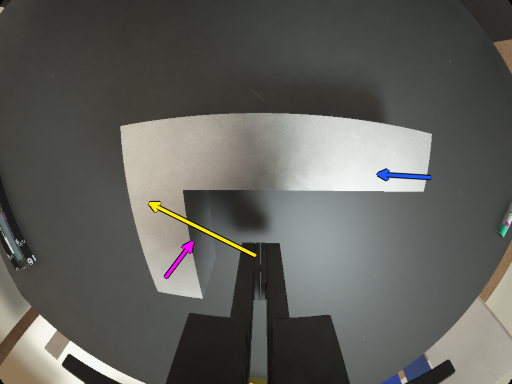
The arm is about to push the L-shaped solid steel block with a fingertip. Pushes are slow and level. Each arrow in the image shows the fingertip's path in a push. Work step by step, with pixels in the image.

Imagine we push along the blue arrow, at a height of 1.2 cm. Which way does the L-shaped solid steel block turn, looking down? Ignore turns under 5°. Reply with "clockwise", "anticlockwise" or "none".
Center of mass: (246, 177)
Path: (429, 177) to (378, 174)
Looking along the push, its line passes 0.1 cm right of the center of mass.
That leaves almost no lever to turn it.
Answer: none
